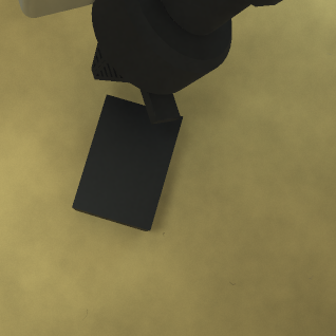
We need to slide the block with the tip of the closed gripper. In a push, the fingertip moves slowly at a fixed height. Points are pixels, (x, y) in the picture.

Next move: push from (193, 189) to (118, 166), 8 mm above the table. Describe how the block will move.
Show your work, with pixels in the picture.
In the picture, it goes mostly left.
The center of mass is at (126, 165).
The push's line passes through the center of mass.
Pushing left, through the center of mass, slides it with almost no turn.
Answer: It slides along with almost no turn.
